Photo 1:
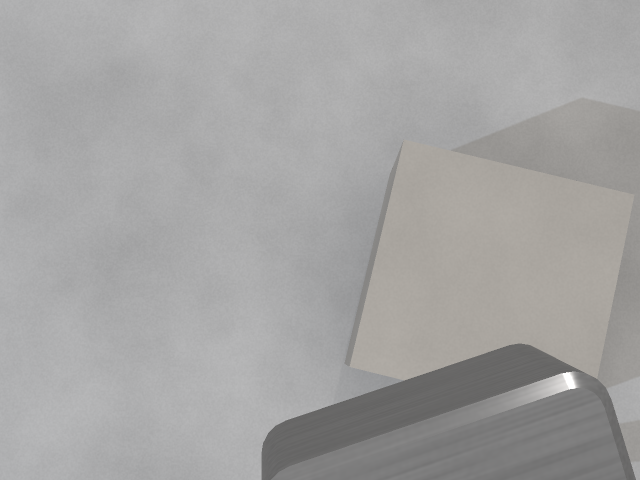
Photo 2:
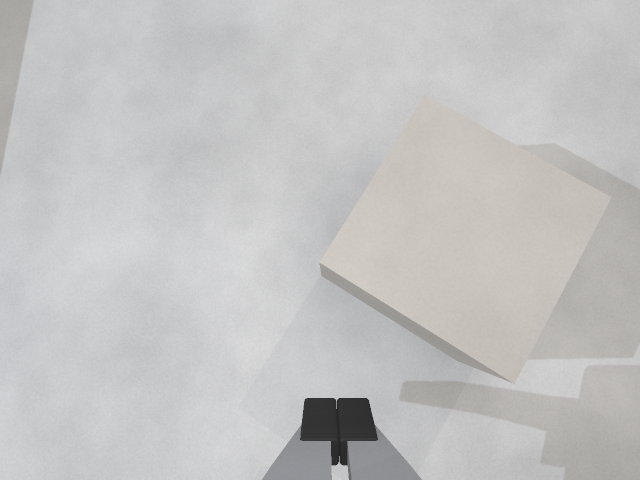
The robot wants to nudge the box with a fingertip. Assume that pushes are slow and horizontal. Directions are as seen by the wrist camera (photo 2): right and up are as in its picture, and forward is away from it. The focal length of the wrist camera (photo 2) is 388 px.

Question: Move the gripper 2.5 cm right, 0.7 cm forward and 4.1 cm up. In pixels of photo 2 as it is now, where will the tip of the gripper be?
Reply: (403, 289)

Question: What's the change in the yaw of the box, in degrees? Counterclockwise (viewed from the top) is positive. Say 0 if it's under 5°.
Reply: 0

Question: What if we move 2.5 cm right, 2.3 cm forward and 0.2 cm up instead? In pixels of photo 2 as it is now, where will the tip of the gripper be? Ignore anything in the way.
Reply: (393, 379)

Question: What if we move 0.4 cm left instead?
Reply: (325, 408)

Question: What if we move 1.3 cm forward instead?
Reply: (335, 394)

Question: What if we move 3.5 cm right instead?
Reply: (436, 408)

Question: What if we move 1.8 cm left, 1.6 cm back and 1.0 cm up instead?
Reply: (281, 399)

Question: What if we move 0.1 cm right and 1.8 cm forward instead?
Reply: (337, 389)
